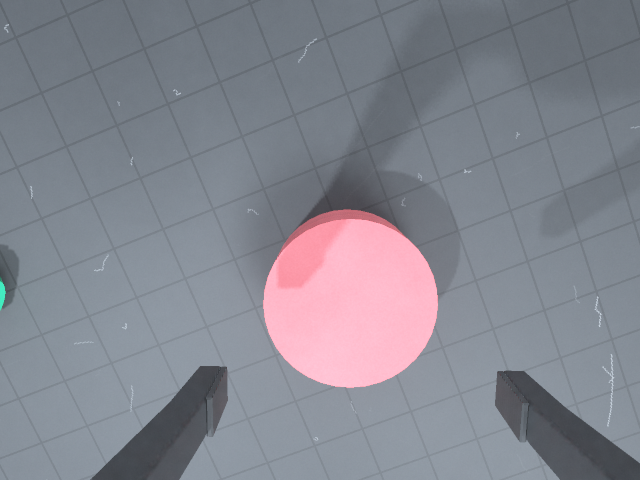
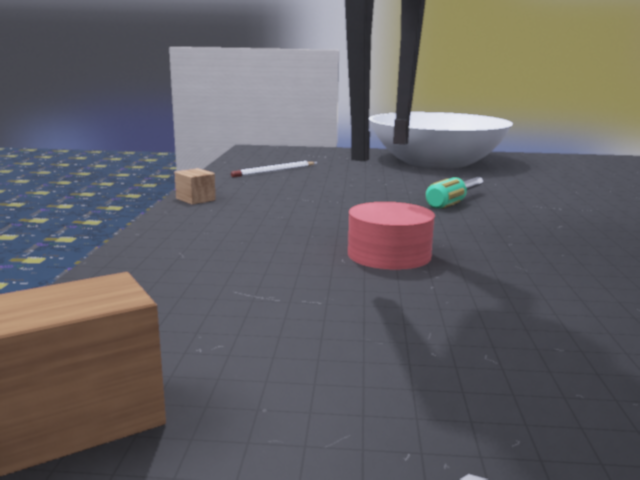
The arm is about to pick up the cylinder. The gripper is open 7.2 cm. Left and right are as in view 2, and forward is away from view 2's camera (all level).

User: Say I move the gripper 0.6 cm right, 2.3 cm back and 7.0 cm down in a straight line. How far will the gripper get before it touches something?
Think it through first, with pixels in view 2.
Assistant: Path of the gripper's tip: (382, 151) to (388, 255)
Height above the table: 7.6 cm to 0.6 cm
After 4.7 cm, a finger hits the cylinder at (397, 205).
Answer: About 4.7 cm
